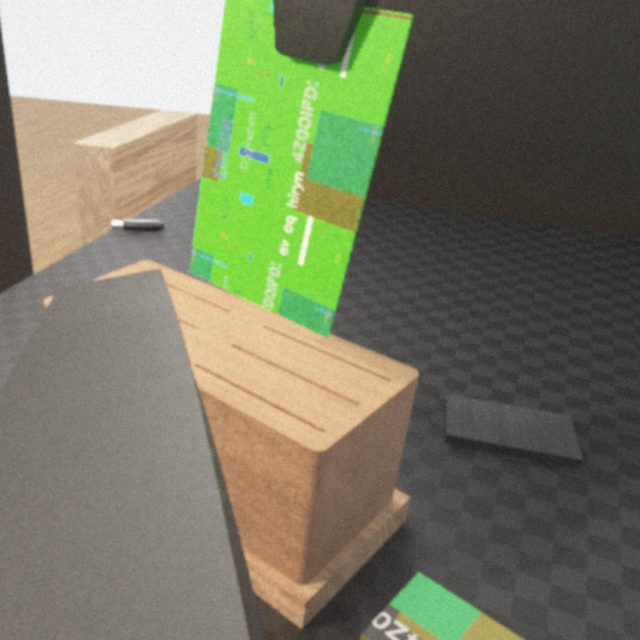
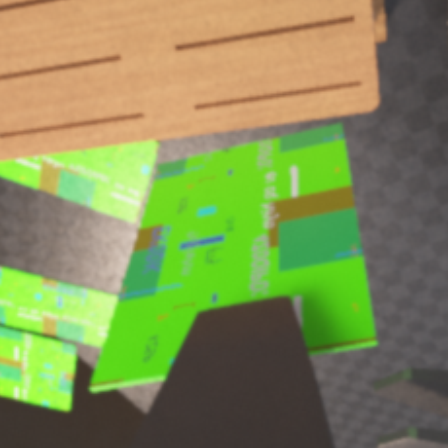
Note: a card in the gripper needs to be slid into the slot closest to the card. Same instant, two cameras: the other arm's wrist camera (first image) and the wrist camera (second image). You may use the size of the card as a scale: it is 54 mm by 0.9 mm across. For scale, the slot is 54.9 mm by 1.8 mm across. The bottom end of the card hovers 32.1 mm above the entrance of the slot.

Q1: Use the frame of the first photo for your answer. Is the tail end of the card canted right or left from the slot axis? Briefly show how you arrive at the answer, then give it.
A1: Leading end at (254, 303)
50 mm back along its center line: (284, 144)
If it were straight, that would be at (263, 143)
The difference has a component of 21.1 px right
At about 3.65 px/mm, that's 21.1 / 3.65 = 5.8 mm
Its tail end leans asin(5.8 / 50) = 7° that way, so its leading end points left
So: right
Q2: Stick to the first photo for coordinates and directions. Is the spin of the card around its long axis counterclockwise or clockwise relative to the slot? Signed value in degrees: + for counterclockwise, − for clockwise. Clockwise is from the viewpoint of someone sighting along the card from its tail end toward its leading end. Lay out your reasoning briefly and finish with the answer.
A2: Across its leading end, its midline runs from (193, 273) to (323, 336)
Matched to the slot, that would run from (196, 273) to (321, 337)
So it's rolled about 3° counterclockwise
So: 3
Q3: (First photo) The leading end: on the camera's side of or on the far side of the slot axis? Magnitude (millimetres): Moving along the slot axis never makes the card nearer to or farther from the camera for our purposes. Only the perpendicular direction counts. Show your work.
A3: The first photo: leading end at (254, 303), slot at (255, 395)
The second photo: leading end at (248, 145), slot at (275, 95)
Let g be the gap along the axis, d the offset away from the first photo's camera, and s the offset to the right in the first photo
s ≈ -2.1 mm
In the first photo it looks 29.1 mm out along the axis: 0.82 g + 0.57 d = 29.1
In the second photo it looks -5.3 mm across the axis (right is positive): -0.85 d + 0.53 s = -5.3
Solving: g = 32.1 mm, d = 4.9 mm
So: far side, 4.9 mm
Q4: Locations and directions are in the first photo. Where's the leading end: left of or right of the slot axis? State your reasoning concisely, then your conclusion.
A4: Leading end at (254, 303), slot at (255, 395)
Gap along the axis ≈ 32.1 mm
Pushed straight in, it lands at (249, 386)
Its miss has a component of 6.2 px left
Scale that way ≈ 2.99 px/mm
Offset = 6.2 / 2.99 = 2.1 mm
So: left
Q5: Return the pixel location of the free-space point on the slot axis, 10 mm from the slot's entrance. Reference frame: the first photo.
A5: (256, 370)
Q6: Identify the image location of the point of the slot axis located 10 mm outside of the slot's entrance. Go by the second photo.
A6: (272, 111)
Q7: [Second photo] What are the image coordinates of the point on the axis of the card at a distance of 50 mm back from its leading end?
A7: (238, 249)
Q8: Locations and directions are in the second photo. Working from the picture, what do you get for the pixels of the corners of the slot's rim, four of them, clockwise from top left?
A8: (195, 104), (358, 80), (359, 86), (196, 109)
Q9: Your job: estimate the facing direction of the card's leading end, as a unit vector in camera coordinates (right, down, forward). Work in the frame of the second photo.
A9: [0.00, -0.69, 0.73]
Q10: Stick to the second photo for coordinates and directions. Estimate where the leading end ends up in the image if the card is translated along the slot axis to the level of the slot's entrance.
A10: (259, 90)
